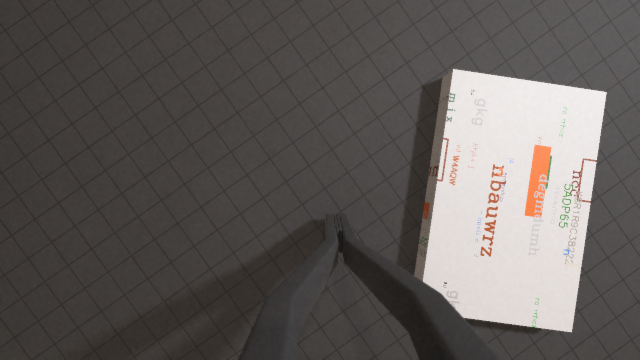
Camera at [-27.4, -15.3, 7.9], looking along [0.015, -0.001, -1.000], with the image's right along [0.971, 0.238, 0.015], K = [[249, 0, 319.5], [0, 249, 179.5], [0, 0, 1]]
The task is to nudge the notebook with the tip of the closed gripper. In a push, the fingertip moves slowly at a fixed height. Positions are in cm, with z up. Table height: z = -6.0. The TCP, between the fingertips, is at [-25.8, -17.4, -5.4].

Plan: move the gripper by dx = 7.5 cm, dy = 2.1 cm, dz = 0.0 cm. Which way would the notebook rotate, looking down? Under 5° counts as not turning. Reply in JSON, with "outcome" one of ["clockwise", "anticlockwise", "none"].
{"outcome": "anticlockwise"}
